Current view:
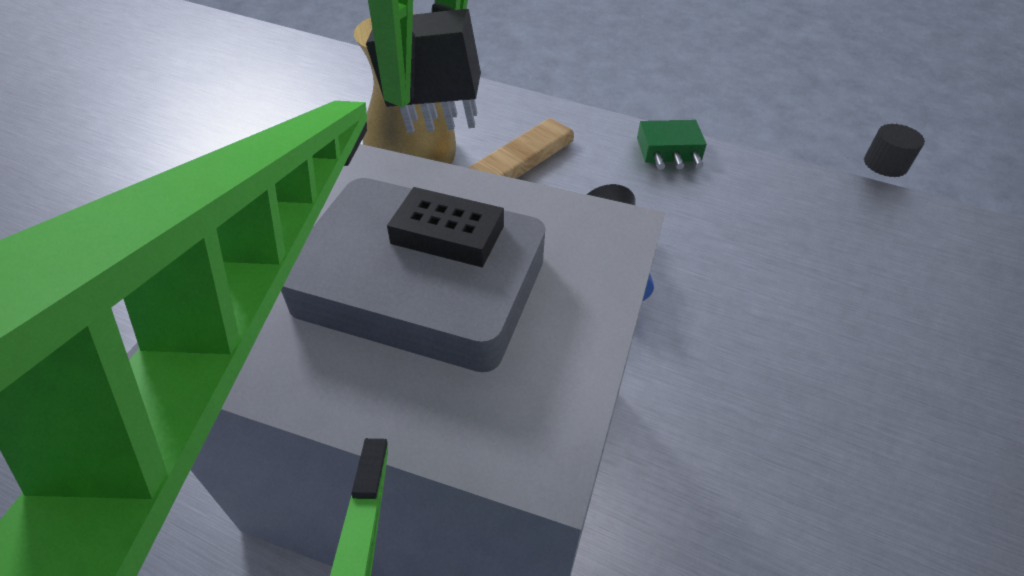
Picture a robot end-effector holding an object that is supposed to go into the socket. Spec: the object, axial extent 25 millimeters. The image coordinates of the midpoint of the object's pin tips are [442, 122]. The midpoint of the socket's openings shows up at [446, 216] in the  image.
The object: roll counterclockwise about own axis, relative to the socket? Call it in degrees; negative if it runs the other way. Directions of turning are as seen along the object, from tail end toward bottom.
15
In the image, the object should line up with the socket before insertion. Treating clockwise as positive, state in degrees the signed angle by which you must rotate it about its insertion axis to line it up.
+15°
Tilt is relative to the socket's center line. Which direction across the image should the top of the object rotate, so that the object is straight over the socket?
Right
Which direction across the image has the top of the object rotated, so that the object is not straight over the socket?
Left
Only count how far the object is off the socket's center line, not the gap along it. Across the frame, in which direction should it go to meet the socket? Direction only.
left
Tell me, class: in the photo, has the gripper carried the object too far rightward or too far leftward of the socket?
It has carried it too far rightward.
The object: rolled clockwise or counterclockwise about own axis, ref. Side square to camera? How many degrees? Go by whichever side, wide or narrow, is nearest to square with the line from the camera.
clockwise, 16 degrees
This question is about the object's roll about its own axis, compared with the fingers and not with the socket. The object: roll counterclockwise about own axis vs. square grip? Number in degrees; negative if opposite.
22
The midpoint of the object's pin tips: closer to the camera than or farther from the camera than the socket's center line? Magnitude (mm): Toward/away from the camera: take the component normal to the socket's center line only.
farther, 3.3 mm
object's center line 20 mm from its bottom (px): [423, 46]
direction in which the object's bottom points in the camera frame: [0.14, 0.66, 0.74]
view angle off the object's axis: 58 degrees
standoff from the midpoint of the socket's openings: 27.7 mm
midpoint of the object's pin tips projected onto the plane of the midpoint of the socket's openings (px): [449, 208]
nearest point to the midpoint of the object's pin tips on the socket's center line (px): [438, 130]
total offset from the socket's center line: 3.5 mm
